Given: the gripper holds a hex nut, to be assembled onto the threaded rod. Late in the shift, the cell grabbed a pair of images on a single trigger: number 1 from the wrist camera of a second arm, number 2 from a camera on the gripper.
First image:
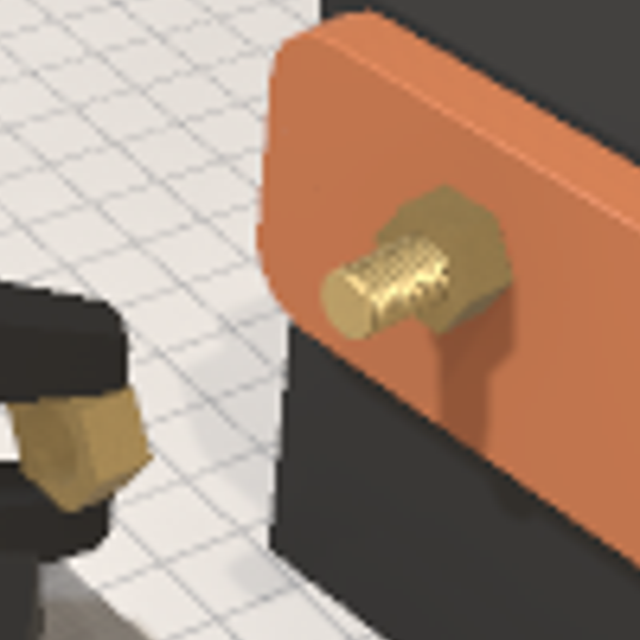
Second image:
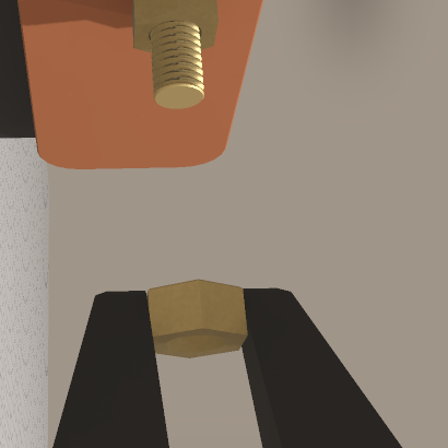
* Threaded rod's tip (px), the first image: (345, 306)
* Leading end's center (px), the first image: (106, 417)
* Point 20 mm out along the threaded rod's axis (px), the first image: (201, 377)
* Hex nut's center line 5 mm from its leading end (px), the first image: (65, 435)
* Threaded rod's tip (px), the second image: (179, 97)
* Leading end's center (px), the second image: (191, 296)
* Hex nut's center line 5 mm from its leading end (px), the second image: (194, 331)
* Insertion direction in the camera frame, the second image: [0.00, -0.90, 0.43]
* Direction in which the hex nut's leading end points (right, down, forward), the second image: [-0.02, -0.90, 0.44]
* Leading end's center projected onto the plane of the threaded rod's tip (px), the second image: (179, 95)
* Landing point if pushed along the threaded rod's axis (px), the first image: (340, 303)

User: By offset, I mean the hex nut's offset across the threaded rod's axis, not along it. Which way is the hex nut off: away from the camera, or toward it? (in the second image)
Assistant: toward

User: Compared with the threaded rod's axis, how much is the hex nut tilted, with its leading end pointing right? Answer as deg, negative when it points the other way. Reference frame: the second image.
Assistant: -1.1

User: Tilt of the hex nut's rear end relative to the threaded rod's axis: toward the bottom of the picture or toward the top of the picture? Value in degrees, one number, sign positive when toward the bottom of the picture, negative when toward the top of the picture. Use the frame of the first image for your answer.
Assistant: -1.4
